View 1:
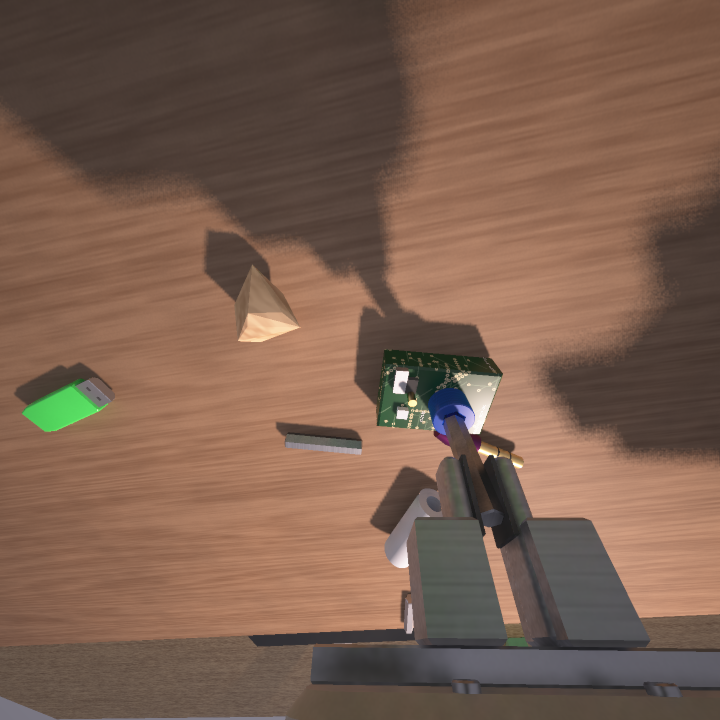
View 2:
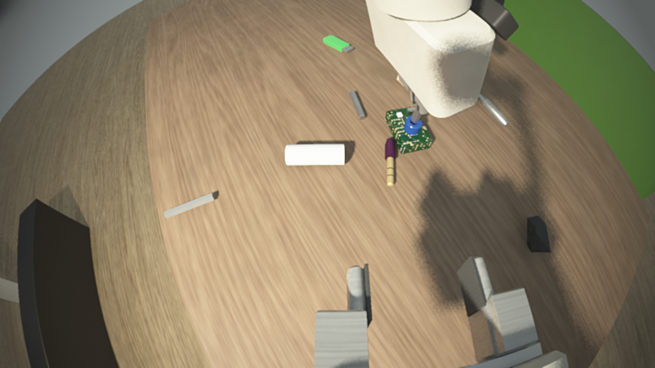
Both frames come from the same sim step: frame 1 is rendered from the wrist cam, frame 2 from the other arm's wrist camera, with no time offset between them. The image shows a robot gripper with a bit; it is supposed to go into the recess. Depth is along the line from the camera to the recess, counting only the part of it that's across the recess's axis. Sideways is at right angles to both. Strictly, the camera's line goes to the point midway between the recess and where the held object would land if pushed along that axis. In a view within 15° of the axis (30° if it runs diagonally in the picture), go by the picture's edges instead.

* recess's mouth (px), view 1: (453, 420)
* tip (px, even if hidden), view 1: (452, 422)
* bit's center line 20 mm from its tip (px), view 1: (468, 461)
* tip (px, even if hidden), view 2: (414, 120)
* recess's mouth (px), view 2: (414, 121)
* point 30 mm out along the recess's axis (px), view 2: (422, 100)
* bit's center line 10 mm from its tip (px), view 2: (417, 113)
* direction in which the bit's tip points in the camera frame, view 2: [0.01, 0.44, 0.90]
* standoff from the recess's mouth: 1.4 mm
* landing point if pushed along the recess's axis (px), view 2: (414, 121)
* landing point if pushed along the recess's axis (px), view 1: (452, 419)
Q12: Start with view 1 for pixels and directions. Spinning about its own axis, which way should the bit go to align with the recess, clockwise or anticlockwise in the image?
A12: It should go clockwise.
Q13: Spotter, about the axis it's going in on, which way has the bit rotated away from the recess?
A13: Counterclockwise
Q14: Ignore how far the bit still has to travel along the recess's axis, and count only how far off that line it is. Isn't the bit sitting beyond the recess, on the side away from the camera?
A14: No
